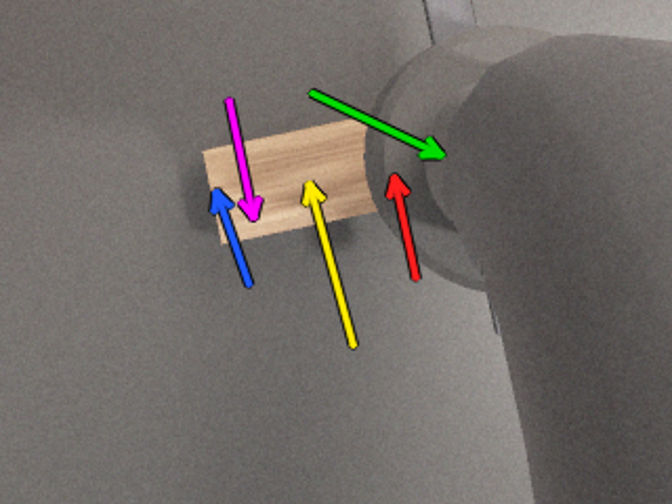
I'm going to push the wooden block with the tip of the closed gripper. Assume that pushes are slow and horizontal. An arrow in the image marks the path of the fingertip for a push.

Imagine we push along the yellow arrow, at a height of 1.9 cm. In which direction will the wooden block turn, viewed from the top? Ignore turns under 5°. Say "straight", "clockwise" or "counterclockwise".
straight
